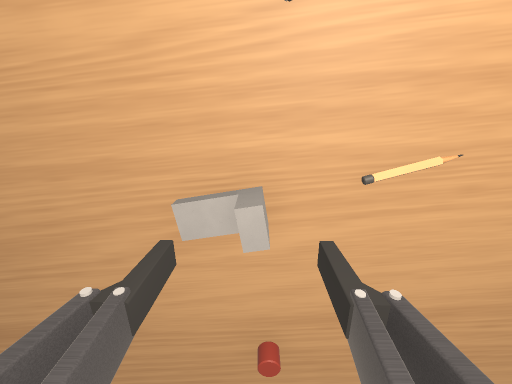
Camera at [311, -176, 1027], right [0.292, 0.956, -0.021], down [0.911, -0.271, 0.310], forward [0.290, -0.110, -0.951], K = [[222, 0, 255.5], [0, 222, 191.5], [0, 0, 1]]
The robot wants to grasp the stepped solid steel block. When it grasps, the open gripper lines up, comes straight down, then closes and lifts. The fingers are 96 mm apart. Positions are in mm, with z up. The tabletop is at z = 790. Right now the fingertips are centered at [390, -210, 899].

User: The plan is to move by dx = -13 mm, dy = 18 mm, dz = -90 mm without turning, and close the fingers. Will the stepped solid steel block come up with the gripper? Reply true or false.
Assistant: true
